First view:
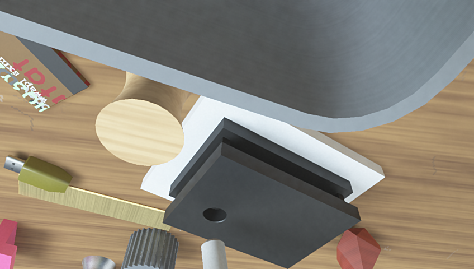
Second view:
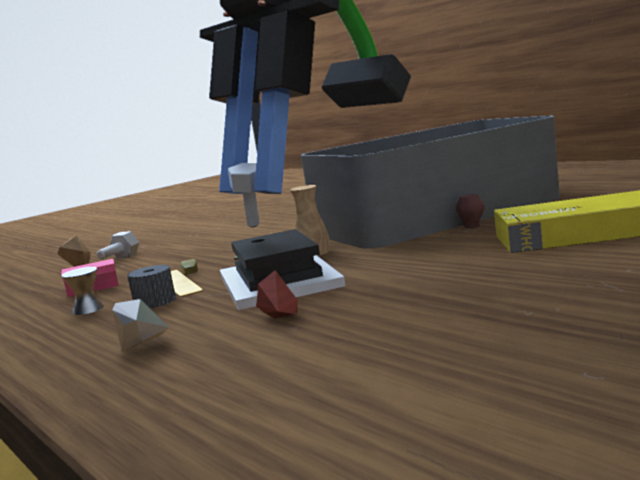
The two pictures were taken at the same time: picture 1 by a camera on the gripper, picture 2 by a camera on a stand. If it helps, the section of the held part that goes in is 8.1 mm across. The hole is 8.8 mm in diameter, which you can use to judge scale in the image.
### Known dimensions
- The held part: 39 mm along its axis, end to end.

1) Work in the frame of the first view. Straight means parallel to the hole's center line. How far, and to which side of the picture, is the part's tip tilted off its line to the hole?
12° to the left
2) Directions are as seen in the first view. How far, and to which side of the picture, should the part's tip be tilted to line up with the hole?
12° to the right
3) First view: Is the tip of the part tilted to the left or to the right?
The tip is tilted to the left.
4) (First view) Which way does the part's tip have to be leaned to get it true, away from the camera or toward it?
Away
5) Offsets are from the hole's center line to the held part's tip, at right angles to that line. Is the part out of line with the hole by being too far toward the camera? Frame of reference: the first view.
No
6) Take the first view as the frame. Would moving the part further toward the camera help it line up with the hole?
Yes
